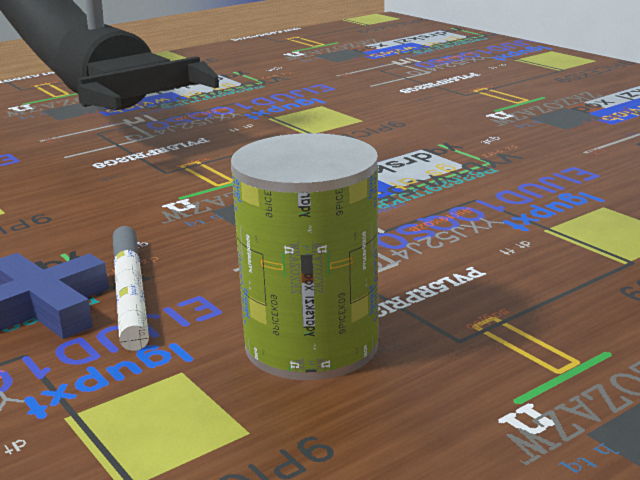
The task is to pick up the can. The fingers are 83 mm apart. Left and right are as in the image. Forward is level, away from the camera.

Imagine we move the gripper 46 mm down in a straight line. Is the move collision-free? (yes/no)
no
